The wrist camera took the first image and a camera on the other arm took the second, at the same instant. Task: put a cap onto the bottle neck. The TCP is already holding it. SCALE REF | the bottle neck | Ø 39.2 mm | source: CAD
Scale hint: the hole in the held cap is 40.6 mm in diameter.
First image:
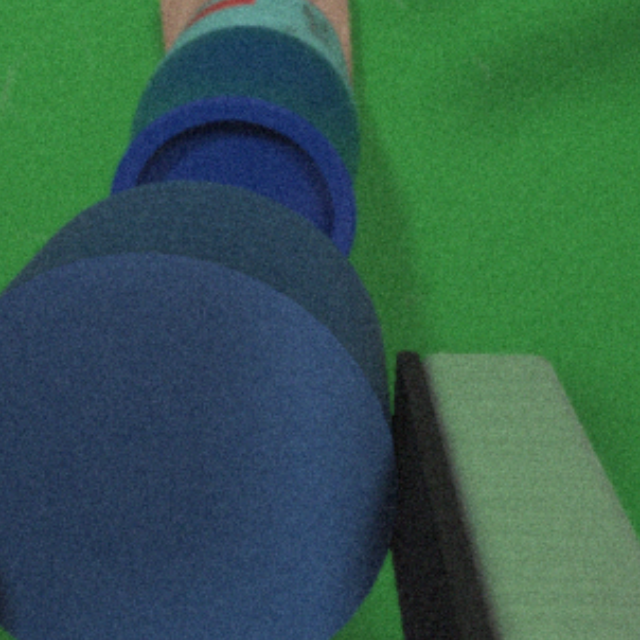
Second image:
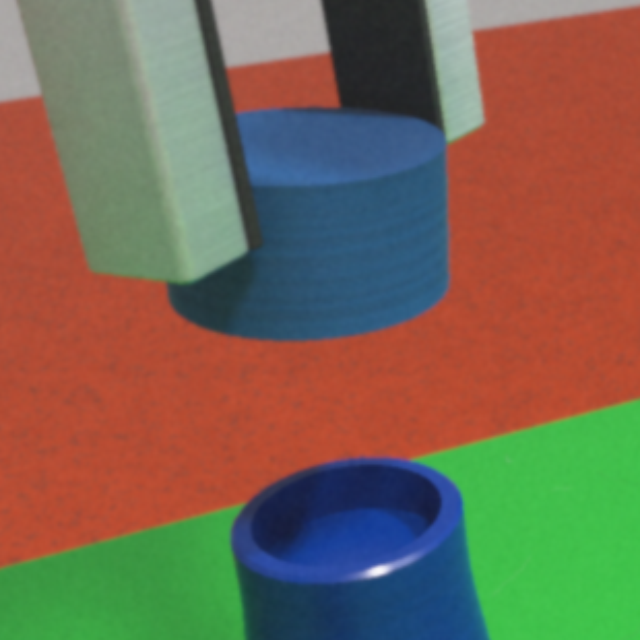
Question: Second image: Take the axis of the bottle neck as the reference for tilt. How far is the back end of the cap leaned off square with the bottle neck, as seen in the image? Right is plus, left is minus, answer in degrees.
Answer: 4.7°
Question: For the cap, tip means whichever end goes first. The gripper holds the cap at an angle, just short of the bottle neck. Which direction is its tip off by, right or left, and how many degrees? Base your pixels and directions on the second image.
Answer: Left, 4.7 degrees
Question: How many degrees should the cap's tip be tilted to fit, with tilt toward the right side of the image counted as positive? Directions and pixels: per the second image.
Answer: 4.7°
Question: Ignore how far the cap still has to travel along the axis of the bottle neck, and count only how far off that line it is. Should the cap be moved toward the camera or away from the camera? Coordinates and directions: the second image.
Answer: toward the camera
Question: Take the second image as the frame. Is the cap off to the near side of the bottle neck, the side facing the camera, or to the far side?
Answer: far
